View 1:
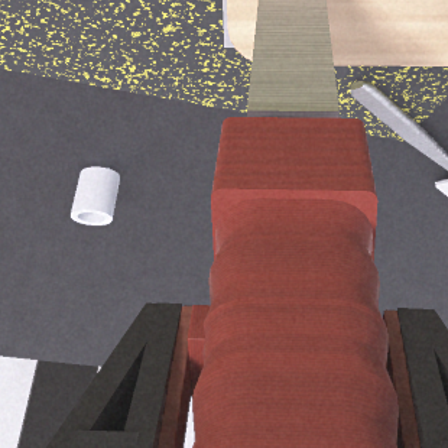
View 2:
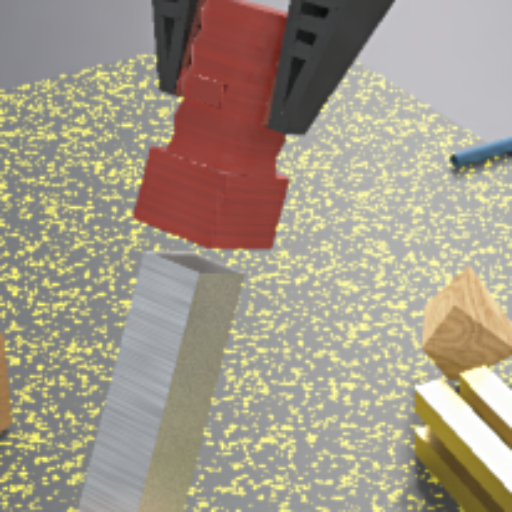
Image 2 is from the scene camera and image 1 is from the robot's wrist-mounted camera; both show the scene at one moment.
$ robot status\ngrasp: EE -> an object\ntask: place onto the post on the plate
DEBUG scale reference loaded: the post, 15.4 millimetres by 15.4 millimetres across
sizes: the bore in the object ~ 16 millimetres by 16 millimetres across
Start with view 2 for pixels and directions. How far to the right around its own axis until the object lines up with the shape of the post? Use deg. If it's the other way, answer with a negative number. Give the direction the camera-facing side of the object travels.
0
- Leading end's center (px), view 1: (293, 173)
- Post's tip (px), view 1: (292, 148)
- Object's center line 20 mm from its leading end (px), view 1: (293, 280)
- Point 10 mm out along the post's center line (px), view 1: (293, 191)
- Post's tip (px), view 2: (195, 261)
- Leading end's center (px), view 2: (202, 234)
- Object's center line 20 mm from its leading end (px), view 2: (226, 142)
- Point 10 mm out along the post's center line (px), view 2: (207, 215)
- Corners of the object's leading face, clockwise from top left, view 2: (128, 217), (197, 219), (275, 250), (208, 249)
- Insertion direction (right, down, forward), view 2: [-0.25, 0.97, 0.03]
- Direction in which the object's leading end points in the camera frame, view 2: [-0.25, 0.97, 0.03]
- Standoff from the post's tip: 6.1 mm
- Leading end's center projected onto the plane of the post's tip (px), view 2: (195, 261)
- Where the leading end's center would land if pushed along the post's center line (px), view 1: (292, 148)

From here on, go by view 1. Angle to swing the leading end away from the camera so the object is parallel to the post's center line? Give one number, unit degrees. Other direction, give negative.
0
